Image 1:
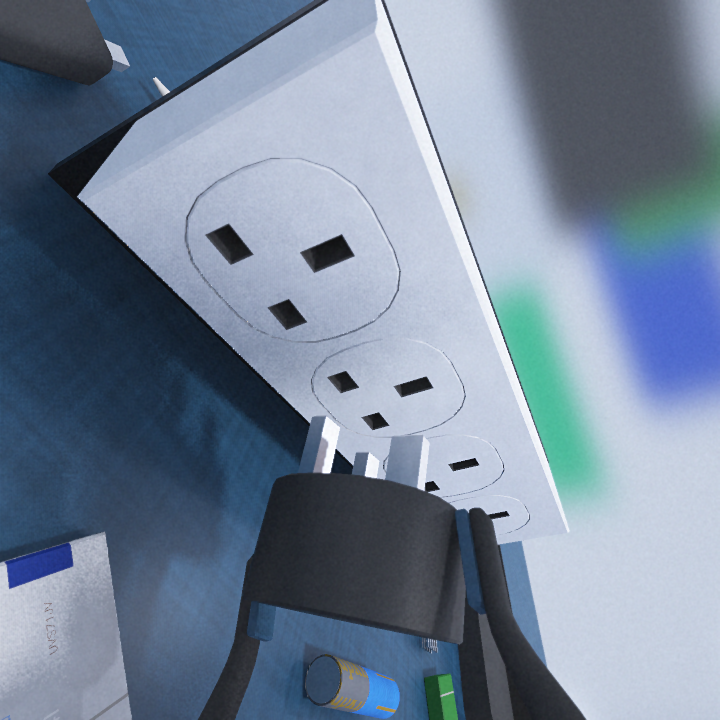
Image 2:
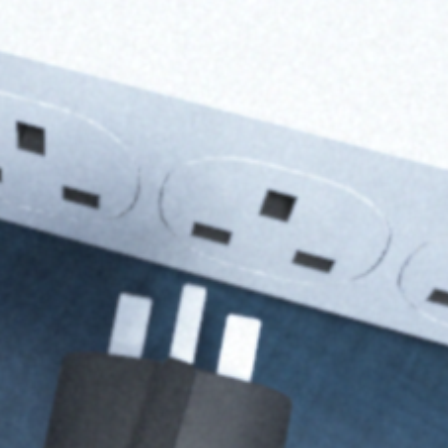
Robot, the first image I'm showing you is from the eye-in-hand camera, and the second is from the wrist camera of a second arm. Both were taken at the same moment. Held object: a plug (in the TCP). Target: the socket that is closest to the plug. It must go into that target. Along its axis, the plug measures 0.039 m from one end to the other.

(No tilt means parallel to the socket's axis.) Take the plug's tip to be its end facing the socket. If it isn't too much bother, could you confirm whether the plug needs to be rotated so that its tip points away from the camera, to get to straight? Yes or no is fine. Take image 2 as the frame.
Yes
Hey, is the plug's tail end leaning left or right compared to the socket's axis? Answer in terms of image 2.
Right
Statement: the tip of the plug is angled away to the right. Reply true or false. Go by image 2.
false
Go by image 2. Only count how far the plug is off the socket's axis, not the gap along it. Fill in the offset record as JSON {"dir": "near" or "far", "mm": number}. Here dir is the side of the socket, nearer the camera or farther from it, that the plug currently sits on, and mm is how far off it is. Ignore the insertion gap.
{"dir": "near", "mm": 2}
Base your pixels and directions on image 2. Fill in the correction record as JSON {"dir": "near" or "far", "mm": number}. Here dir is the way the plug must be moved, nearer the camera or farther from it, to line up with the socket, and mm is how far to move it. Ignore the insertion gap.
{"dir": "far", "mm": 2}
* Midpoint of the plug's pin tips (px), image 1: (382, 438)
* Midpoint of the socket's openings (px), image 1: (389, 394)
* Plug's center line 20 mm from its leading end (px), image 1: (368, 522)
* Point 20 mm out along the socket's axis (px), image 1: (393, 455)
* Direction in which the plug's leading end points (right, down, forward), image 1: [0.18, -0.85, 0.50]
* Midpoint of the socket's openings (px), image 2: (270, 225)
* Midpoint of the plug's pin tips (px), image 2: (192, 298)
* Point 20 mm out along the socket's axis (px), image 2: (248, 310)
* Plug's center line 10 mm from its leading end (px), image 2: (182, 348)
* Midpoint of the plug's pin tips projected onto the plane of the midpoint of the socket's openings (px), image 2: (218, 206)
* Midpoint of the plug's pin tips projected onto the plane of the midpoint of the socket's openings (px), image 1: (378, 370)
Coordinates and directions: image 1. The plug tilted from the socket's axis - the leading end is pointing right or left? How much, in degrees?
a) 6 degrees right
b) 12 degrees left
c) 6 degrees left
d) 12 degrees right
d
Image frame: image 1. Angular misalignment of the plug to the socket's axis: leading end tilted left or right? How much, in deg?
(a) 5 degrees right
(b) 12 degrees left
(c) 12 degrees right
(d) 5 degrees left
c
